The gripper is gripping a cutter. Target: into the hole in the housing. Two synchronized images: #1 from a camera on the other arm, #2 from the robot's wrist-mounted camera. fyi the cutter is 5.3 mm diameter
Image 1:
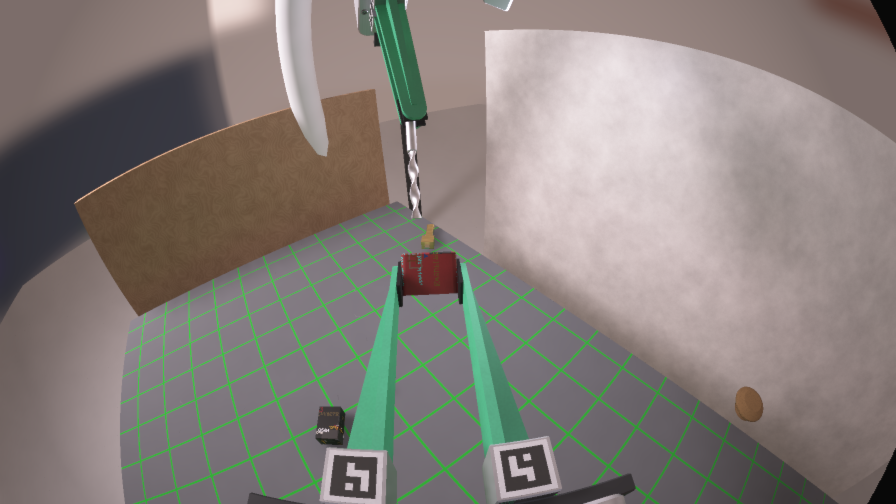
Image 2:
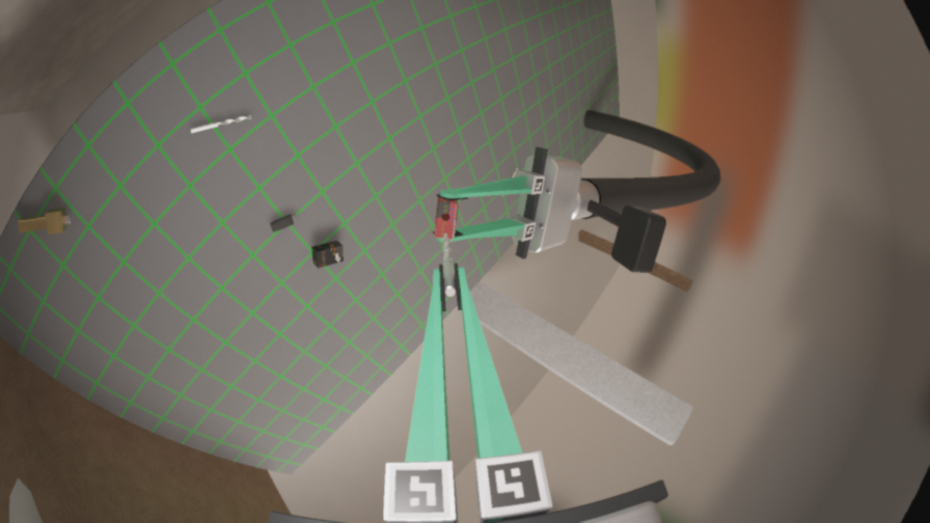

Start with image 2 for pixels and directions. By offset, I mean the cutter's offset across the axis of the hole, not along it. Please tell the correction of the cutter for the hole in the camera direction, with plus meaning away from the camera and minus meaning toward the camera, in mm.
-7.6 mm

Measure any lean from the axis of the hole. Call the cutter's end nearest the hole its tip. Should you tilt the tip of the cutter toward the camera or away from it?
away

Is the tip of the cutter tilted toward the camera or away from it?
toward

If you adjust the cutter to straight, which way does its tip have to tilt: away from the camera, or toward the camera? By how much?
Away from the camera, 2 degrees
